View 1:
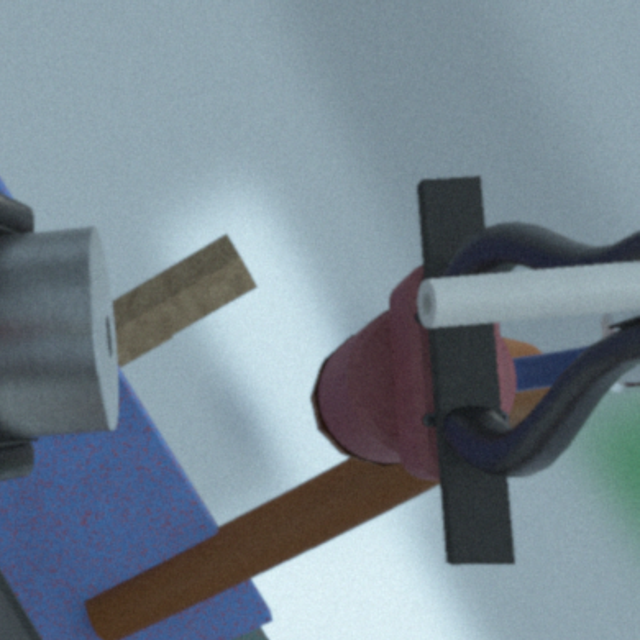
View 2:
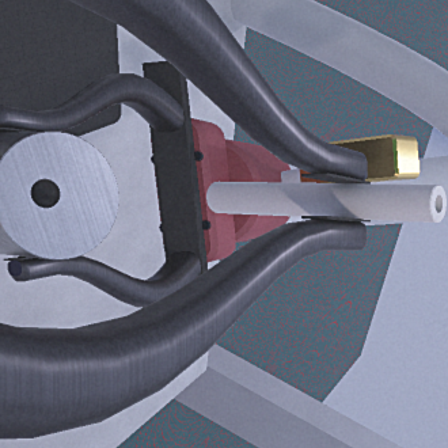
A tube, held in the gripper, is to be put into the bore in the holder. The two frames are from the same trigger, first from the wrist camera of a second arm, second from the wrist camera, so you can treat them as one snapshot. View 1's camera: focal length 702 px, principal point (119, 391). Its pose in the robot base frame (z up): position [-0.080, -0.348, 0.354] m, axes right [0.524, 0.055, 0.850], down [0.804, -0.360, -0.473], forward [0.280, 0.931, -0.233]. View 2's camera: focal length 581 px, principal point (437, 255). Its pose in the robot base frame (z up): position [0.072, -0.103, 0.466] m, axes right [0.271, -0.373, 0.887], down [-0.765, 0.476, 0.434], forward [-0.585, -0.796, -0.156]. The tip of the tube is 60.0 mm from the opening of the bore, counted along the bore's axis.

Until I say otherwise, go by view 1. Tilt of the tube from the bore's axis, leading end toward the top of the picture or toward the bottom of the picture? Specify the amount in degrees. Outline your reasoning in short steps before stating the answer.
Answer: Leading end at (426, 303)
30 mm back along its center line: (595, 289)
If it were straight, that would be at (598, 287)
The difference has a component of 1.6 px toward the bottom of the picture
At about 5.55 px/mm, that's 1.6 / 5.55 = 0.3 mm
Its back end leans asin(0.3 / 30) = 1° that way, so its leading end points toward the top of the picture
So: Up, 1°
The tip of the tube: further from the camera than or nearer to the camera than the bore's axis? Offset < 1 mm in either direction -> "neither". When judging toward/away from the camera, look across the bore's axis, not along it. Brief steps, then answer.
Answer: View 1: leading end at (426, 303), bore at (109, 336)
View 2: leading end at (218, 197), bore at (45, 193)
Let g be the gap along the axis, d the offset away from view 1's camera, and s the offset downward in view 1
s ≈ -0.7 mm
In view 1 it looks 58.9 mm out along the axis: 1.0 g + 0.1 d = 58.9
In view 2 it looks 40.2 mm out along the axis: 0.54 g - 0.83 d - 0.13 s = 40.2
Solving: g = 59.8 mm, d = -9.4 mm
So: Nearer
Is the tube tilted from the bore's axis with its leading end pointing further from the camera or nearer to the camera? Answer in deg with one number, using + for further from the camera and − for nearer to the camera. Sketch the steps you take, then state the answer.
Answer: If it were straight, the tube would be seen about 109° from end-on
It's seen about 111° from end-on
Its back end leans 111 - 109 = 2° further from the camera, so its leading end points nearer to the camera
So: -2
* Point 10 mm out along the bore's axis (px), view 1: (157, 332)
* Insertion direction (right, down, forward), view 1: [-0.99, 0.08, 0.09]
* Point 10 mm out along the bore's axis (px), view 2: (67, 194)
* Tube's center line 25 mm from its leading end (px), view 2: (289, 199)
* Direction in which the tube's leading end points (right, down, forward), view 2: [-0.90, -0.06, 0.42]
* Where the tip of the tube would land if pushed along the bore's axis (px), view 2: (74, 192)
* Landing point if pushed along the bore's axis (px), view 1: (104, 333)
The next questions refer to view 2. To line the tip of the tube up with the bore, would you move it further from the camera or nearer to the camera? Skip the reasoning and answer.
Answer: Nearer
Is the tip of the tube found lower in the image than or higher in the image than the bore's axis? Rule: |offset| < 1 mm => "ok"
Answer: ok
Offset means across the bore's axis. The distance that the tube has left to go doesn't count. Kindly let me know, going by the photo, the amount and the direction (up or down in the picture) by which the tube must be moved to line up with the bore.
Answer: Down, 0.7 mm
